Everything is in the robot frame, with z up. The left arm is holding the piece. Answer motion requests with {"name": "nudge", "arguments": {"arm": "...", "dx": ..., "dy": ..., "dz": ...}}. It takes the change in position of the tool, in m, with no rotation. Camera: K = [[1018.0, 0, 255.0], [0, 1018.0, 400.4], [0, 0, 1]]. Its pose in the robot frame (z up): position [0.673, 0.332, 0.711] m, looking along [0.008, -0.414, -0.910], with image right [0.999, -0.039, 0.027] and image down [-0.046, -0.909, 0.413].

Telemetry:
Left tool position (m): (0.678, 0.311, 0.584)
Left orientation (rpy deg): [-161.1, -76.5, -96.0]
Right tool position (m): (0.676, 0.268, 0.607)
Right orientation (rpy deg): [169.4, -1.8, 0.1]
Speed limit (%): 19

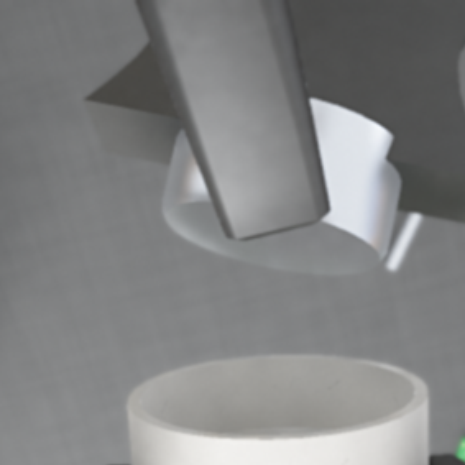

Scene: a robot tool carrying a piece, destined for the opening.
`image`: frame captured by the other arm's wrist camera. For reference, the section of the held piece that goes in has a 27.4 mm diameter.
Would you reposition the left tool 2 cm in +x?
{"name": "nudge", "arguments": {"arm": "left", "dx": 0.020, "dy": 0.000, "dz": 0.000}}
